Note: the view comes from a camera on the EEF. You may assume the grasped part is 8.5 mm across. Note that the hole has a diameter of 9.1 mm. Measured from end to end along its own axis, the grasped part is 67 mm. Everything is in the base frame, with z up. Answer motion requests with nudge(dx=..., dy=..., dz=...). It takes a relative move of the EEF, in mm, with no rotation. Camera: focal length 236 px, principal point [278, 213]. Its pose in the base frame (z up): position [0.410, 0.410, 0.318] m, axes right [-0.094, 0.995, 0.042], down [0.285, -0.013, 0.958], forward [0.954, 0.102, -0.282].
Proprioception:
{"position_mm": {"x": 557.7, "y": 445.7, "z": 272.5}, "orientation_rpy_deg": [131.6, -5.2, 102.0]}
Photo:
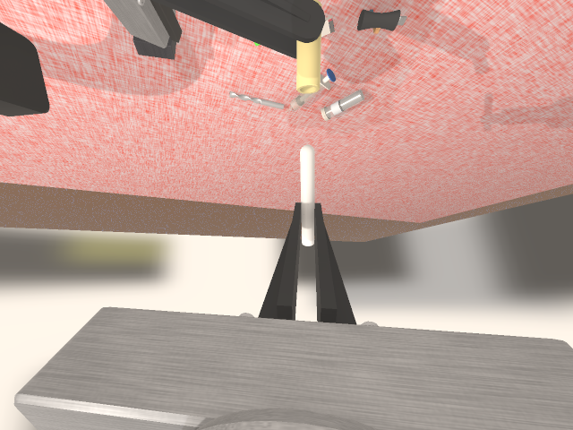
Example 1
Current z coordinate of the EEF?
272.5
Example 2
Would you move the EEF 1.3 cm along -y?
nudge(dx=0.0, dy=-13.0, dz=0.0)
